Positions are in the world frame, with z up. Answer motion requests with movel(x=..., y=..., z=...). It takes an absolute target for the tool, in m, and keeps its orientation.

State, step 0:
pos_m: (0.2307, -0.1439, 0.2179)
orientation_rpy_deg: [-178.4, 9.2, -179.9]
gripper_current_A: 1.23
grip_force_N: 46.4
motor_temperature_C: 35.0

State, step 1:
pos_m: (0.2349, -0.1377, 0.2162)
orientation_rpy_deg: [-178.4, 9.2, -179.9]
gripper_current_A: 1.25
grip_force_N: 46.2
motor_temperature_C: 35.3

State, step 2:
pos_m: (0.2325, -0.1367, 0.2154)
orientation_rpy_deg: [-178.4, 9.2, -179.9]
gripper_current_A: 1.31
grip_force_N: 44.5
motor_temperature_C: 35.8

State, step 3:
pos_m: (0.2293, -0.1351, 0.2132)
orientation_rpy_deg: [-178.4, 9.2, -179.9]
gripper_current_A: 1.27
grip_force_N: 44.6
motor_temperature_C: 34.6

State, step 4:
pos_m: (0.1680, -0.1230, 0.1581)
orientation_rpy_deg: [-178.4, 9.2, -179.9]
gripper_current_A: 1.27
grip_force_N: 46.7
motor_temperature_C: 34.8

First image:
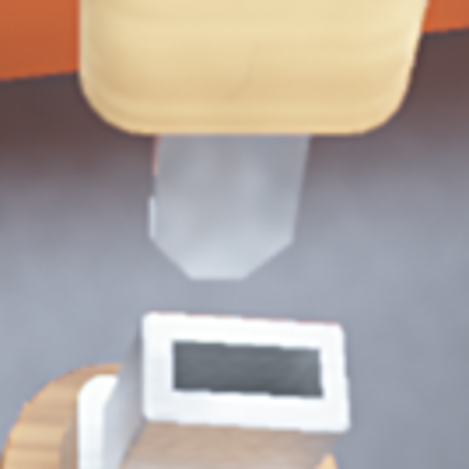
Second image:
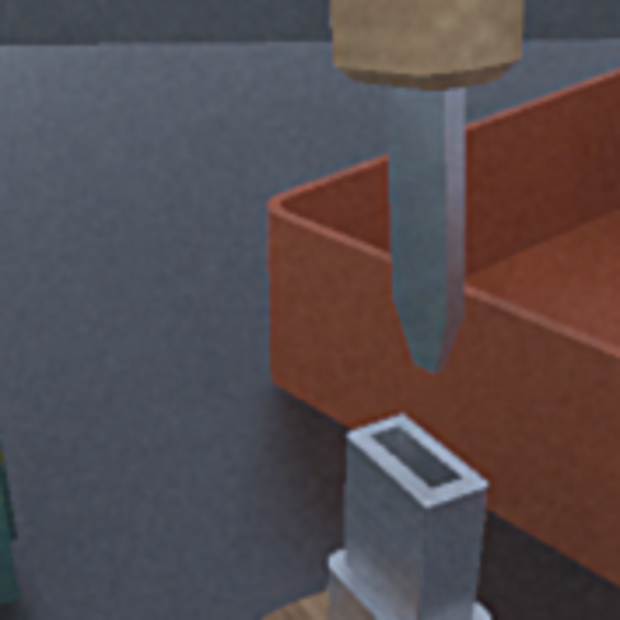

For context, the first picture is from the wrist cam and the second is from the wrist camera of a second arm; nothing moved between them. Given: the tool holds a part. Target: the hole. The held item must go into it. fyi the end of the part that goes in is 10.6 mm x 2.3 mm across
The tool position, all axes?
(0.1680, -0.1230, 0.1581)
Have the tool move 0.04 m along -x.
movel(x=0.1280, y=-0.1230, z=0.1581)
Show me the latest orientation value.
[-178.4, 9.2, -179.9]
